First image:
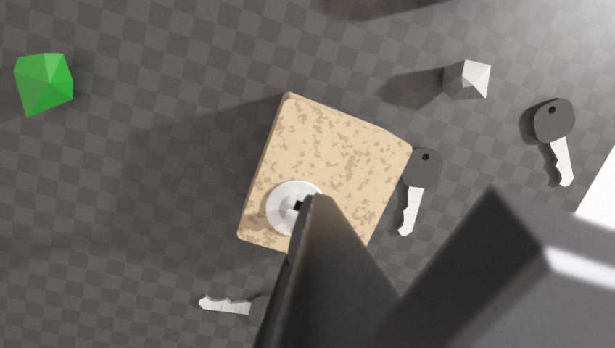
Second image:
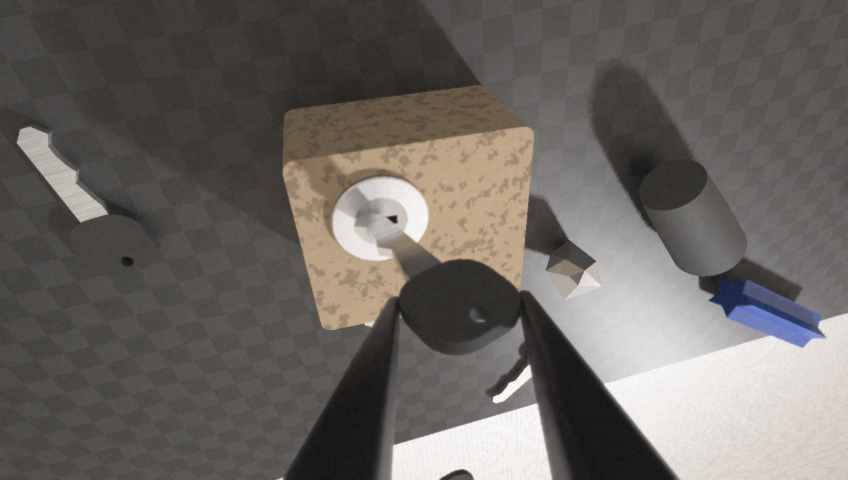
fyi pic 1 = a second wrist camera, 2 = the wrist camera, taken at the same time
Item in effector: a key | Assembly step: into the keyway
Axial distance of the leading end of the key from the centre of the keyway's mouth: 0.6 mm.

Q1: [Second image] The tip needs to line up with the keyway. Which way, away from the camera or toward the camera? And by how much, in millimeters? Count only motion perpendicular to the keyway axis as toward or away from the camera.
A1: 3 mm away
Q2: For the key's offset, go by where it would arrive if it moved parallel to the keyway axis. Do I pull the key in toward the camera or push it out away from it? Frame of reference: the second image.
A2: Push it out away from the camera, 3 mm.
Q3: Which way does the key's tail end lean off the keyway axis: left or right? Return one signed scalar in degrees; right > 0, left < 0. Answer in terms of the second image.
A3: 21
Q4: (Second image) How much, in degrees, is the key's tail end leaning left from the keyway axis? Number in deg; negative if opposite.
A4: -21
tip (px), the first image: (287, 218)
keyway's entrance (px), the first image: (296, 209)
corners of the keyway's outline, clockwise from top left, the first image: (296, 199), (302, 201), (295, 219), (289, 217)
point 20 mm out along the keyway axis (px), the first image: (298, 231)
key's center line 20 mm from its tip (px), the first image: (294, 223)
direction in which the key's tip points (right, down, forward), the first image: [-0.19, 0.04, 0.98]
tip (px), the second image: (362, 219)
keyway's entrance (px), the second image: (381, 221)
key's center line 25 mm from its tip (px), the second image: (415, 265)
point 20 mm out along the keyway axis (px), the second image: (395, 266)
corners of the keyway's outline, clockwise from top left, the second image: (364, 220), (397, 214), (397, 223), (365, 228)
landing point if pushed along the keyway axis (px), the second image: (362, 218)
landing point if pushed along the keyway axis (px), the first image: (287, 217)
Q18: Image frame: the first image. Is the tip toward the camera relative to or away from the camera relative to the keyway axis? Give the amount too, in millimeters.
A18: 3 mm away
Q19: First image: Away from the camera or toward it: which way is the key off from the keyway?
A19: away
